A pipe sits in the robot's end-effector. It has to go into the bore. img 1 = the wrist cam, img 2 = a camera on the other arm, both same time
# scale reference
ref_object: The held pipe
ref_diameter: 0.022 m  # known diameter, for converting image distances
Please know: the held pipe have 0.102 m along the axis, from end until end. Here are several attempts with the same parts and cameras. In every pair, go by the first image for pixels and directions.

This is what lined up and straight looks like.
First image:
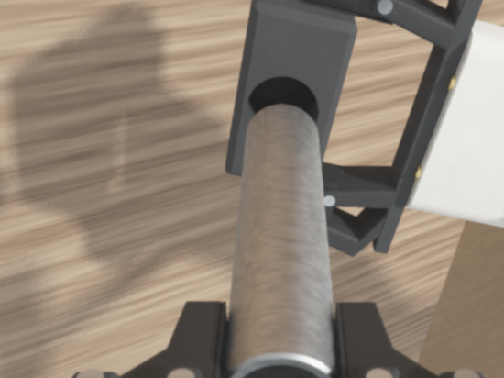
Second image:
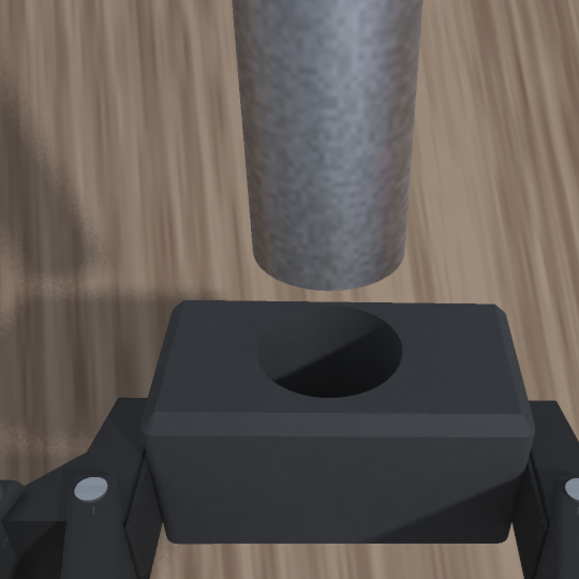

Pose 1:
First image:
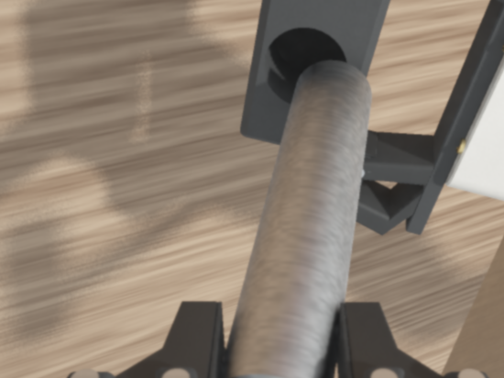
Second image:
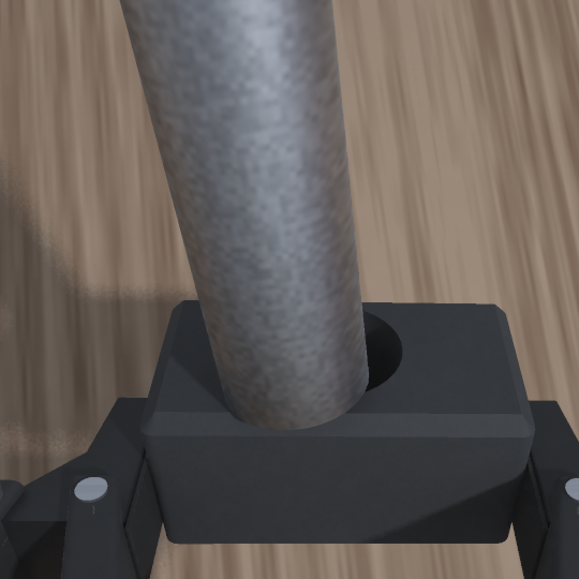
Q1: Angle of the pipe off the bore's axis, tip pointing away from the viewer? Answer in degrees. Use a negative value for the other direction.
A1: -6
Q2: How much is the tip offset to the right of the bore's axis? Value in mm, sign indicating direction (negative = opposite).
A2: +8.9

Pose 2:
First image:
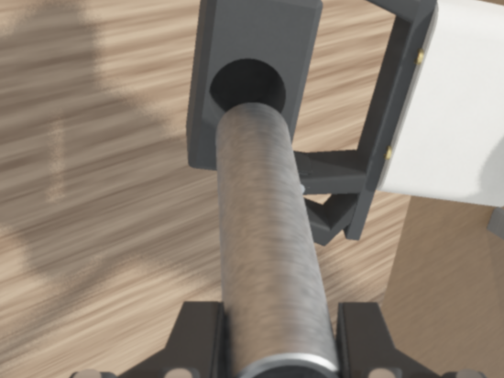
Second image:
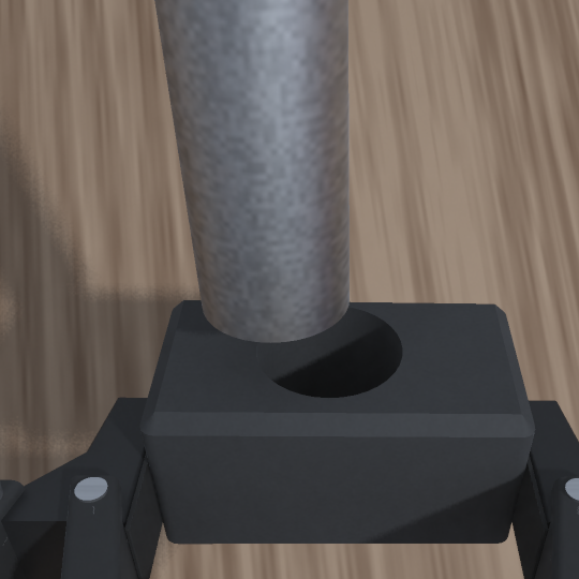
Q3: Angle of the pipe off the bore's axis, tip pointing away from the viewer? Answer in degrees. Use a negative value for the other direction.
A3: 0
